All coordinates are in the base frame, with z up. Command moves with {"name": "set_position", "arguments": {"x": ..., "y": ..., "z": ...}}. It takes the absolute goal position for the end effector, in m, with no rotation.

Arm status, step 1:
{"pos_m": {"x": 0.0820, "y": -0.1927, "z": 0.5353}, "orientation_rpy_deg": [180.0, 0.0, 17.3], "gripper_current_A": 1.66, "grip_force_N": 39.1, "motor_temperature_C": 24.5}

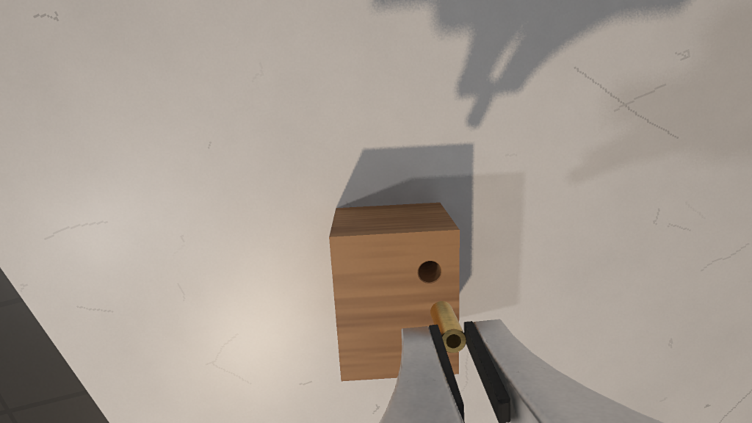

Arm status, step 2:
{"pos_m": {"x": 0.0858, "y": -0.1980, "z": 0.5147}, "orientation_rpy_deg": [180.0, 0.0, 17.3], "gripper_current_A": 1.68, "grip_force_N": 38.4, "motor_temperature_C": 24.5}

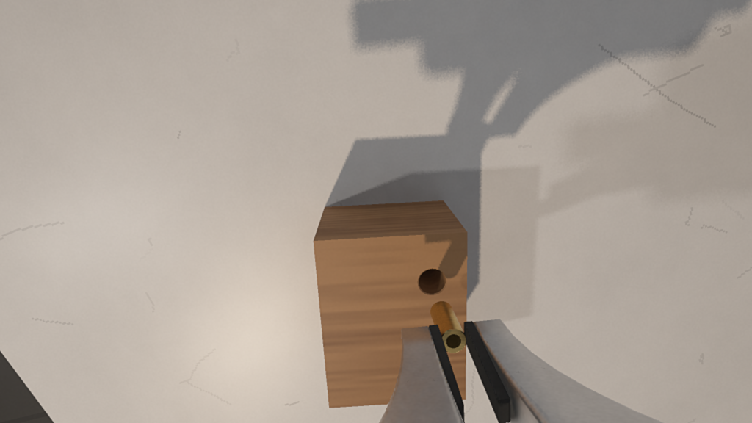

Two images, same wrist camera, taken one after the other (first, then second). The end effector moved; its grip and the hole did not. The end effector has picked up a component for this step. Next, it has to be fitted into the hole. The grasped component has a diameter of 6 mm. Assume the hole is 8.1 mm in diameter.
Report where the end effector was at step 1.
{"x": 0.0820, "y": -0.1927, "z": 0.5353}

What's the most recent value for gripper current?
1.68 A
